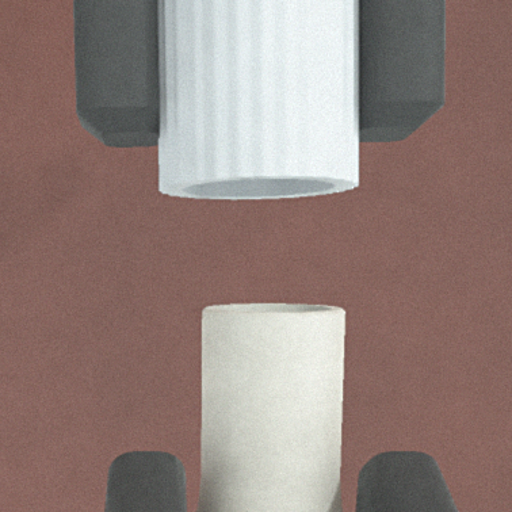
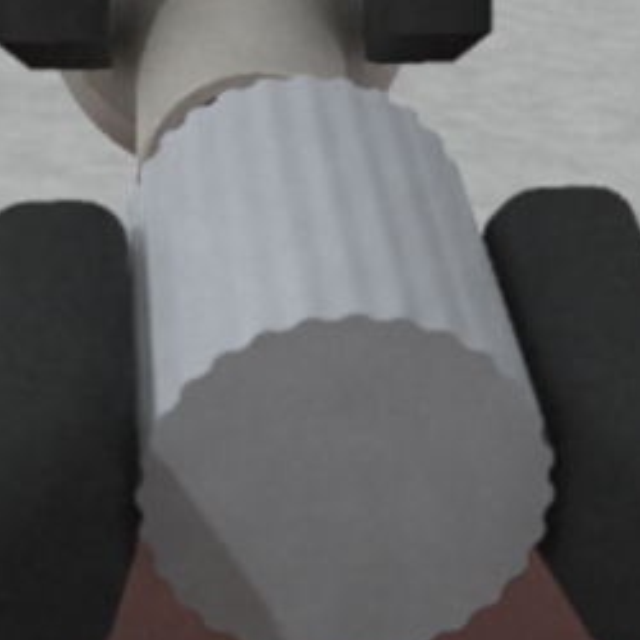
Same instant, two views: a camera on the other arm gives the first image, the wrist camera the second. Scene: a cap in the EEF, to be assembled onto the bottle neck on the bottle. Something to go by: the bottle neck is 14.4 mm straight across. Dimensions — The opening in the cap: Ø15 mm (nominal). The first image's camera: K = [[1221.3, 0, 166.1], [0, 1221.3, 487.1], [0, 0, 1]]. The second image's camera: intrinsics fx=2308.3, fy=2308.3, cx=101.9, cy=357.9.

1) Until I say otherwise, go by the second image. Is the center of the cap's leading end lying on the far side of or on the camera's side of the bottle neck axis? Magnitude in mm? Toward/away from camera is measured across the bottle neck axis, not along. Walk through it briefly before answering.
The second image: leading end at (296, 233), bottle neck at (254, 180)
The first image: leading end at (258, 188), bottle neck at (273, 308)
Let g be the gap along the axis, d the offset away from the second image's camera, and s the offset to the right in the second image
s ≈ 2.0 mm
In the second image it looks 3.3 mm out along the axis: 0.36 g + 0.93 d - 0.02 s = 3.3
In the first image it looks 11.6 mm out along the axis: 1.0 g + 0.07 d - 0.02 s = 11.6
Solving: g = 11.7 mm, d = -0.9 mm
Answer: camera's side, 0.9 mm
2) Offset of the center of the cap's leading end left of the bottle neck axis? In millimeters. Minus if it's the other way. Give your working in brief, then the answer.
Leading end at (296, 233), bottle neck at (254, 180)
Gap along the axis ≈ 11.8 mm
Pushed straight on, it lands at (283, 161)
Its miss has a component of 32.0 px right
Scale that way ≈ 16.32 px/mm
Offset = 32.0 / 16.32 = 2.0 mm
Answer: -2.0
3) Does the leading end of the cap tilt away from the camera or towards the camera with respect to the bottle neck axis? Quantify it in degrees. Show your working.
If it were straight, the cap would be seen about 22° from end-on
It's seen about 28° from end-on
Its back end leans 28 - 22 = 6° away from the camera, so its leading end points towards the camera
Answer: towards, 6 degrees
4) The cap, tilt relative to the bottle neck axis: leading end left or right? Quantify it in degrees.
0 degrees
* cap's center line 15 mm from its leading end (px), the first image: (256, 30)
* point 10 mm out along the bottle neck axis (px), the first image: (275, 207)
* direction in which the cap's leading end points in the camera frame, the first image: [0.02, 0.99, 0.12]
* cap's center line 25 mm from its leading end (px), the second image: (340, 474)
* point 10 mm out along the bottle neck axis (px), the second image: (262, 242)
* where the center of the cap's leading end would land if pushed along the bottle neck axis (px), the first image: (256, 308)
